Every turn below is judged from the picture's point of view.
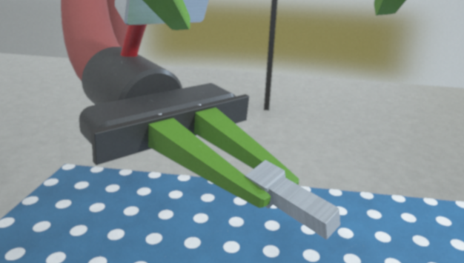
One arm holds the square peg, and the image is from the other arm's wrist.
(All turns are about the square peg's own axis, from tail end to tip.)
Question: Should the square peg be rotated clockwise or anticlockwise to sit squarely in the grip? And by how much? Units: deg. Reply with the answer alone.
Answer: clockwise, 17°
